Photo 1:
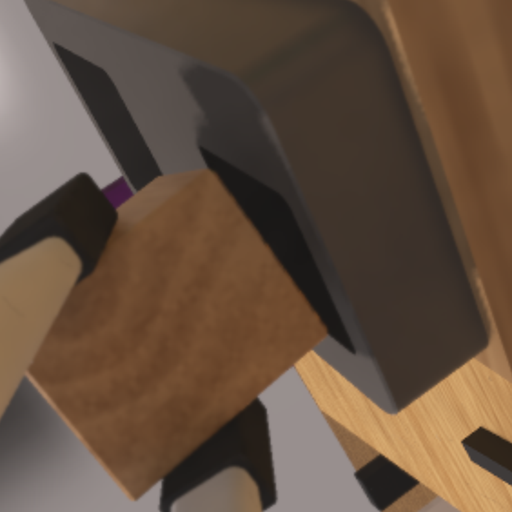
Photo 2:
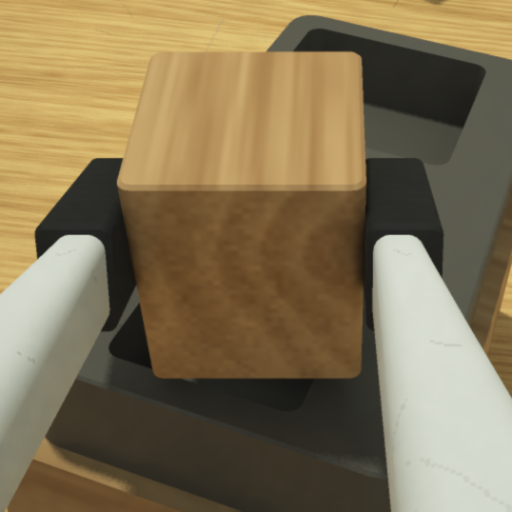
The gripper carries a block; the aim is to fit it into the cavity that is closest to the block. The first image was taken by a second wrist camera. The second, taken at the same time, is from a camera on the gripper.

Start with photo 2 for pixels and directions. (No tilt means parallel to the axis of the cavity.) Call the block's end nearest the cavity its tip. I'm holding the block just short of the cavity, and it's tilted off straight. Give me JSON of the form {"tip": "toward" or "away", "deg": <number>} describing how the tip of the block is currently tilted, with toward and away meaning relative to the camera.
{"tip": "away", "deg": 3}

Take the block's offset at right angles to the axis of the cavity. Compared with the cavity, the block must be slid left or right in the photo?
Left

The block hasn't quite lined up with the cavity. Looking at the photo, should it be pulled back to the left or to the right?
It should be pulled back to the left.

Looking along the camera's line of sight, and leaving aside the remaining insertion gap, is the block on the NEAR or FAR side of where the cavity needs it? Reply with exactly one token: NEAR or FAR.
NEAR

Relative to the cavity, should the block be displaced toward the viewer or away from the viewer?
Away from the viewer

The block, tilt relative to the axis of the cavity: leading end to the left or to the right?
Right

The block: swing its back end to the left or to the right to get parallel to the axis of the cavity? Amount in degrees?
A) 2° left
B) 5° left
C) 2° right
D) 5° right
D

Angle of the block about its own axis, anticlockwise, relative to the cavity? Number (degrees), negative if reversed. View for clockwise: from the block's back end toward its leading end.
19

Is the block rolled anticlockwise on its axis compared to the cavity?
Yes
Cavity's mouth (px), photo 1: (274, 247)
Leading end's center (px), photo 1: (239, 249)
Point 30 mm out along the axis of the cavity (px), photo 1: (108, 360)
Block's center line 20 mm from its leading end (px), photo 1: (133, 335)
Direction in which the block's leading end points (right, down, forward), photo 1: [0.76, -0.62, 0.19]
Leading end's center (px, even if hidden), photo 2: (262, 302)
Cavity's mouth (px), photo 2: (239, 313)
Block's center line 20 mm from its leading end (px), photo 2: (255, 200)
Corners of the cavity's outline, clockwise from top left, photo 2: (192, 230), (361, 278), (296, 415), (102, 353)
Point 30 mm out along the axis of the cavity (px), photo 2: (243, 153)
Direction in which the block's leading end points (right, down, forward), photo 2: [0.00, 0.77, 0.64]
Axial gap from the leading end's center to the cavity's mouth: 5 mm
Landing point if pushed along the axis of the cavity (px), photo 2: (261, 328)
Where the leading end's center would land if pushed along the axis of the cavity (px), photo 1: (269, 229)
